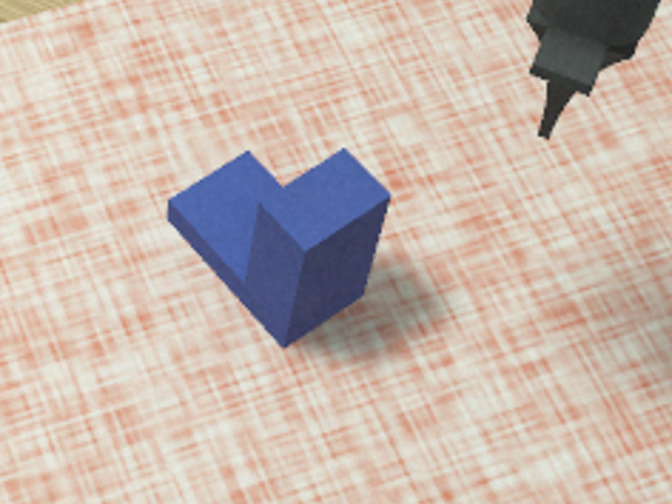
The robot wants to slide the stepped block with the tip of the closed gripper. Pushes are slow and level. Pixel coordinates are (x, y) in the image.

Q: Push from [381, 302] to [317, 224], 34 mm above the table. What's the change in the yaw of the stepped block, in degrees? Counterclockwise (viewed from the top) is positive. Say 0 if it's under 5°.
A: 32

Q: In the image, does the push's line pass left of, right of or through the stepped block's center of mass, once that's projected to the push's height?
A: Right of it

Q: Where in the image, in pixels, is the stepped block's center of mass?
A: [294, 243]

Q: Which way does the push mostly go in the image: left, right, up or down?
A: up
